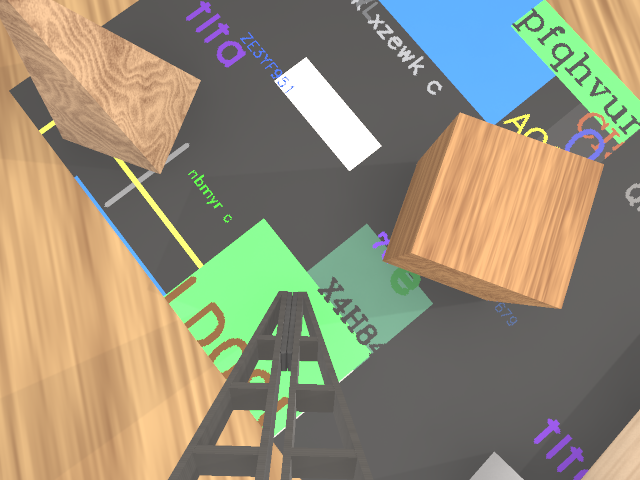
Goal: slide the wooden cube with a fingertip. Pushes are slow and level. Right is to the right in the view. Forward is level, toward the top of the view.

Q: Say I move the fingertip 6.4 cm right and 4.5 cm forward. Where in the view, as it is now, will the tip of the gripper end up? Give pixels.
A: (432, 202)

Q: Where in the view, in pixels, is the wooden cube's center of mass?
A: (475, 220)

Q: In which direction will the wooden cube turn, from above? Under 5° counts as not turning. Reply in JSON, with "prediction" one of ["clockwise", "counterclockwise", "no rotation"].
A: {"prediction": "clockwise"}

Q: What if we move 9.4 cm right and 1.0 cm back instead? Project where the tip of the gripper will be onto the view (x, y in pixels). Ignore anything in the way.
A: (504, 324)
